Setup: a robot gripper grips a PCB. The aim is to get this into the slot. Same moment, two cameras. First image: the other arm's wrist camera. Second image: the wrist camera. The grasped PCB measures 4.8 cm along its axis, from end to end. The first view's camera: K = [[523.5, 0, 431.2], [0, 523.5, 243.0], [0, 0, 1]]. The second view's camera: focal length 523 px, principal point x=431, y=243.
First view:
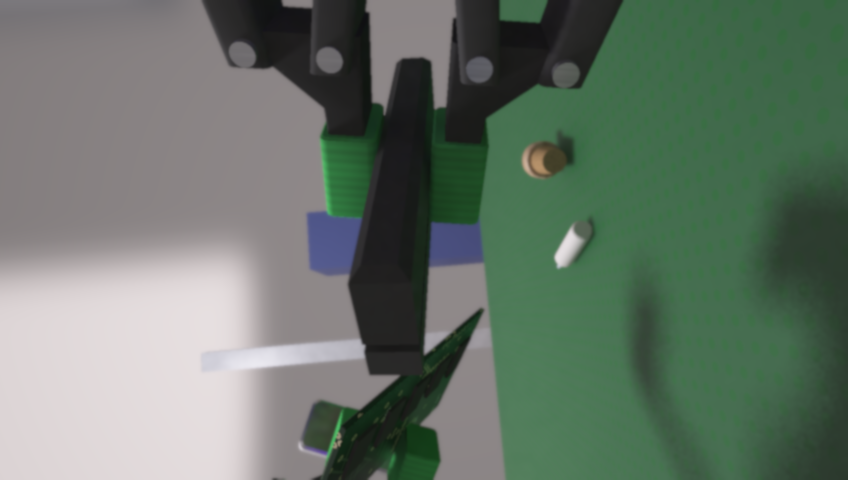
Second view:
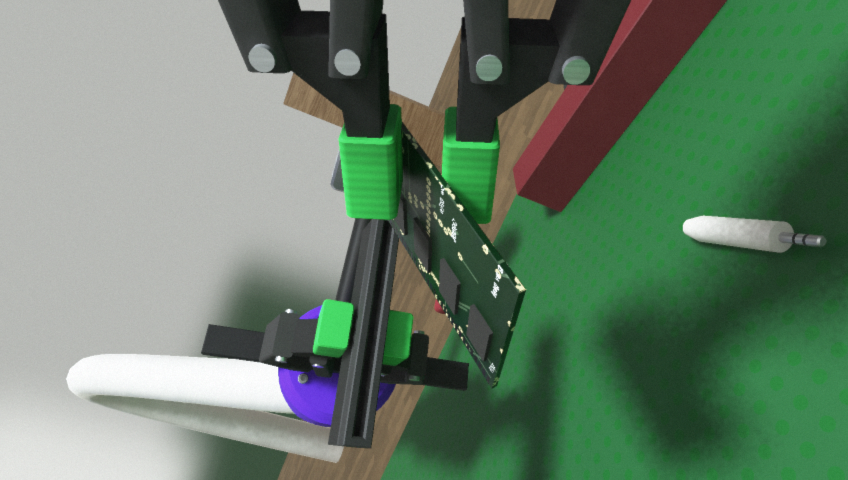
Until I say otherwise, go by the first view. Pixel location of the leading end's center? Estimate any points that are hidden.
x=428, y=355
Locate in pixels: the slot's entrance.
x=411, y=227
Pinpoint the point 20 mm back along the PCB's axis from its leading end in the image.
x=406, y=404
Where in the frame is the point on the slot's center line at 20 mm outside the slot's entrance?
x=418, y=286
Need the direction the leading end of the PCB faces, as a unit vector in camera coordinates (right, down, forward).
[0.33, -0.83, -0.44]
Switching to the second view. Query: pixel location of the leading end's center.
x=423, y=273
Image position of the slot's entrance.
x=375, y=319
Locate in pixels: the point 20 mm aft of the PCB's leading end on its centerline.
x=423, y=232
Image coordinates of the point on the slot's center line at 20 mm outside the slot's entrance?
x=393, y=307
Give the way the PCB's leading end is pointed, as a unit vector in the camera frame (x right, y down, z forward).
[-0.01, 0.58, 0.81]
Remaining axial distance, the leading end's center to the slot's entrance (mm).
42.2 mm
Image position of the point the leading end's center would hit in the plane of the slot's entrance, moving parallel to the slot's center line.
x=380, y=305
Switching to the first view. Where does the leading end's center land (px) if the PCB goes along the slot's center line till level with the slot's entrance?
x=415, y=242
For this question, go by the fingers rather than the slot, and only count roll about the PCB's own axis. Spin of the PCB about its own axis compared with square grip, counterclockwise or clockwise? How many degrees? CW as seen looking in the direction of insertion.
31° counterclockwise
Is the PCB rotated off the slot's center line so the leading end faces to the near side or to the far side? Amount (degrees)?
11° to the far side
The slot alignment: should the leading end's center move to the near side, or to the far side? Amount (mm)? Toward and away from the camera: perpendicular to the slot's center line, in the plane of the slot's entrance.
5.5 mm to the far side
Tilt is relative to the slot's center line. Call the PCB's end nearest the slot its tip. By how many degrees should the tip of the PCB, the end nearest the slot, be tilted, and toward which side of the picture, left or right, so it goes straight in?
24° to the left
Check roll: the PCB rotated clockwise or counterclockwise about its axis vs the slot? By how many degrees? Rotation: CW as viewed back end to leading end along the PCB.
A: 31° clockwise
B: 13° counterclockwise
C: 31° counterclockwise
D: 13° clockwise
C
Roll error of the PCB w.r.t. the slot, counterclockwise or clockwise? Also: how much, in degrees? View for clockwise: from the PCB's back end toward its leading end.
31° counterclockwise
